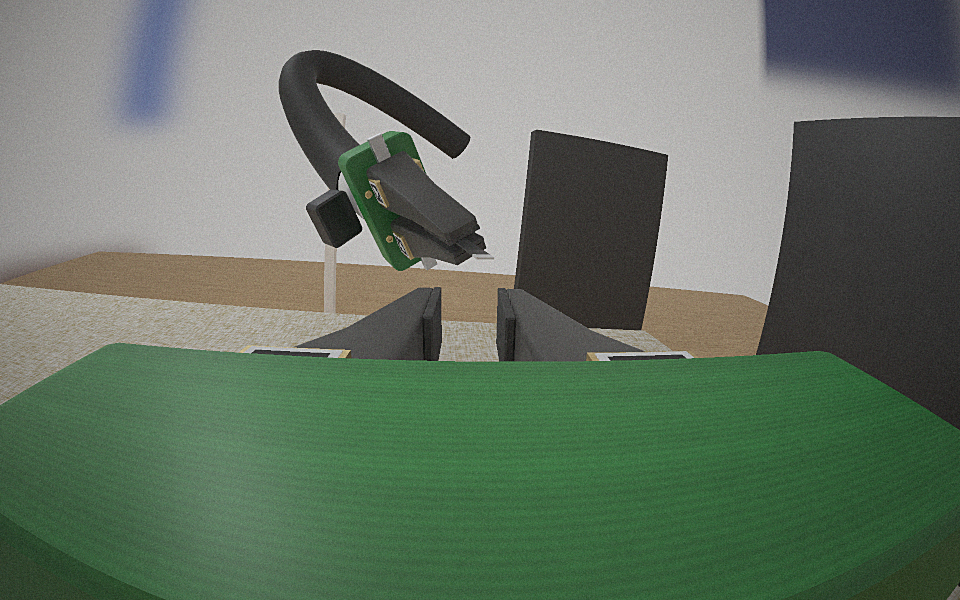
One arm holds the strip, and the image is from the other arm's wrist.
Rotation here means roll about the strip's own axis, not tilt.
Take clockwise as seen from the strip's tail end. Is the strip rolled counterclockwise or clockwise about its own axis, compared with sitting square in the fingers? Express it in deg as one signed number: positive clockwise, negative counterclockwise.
-30.8
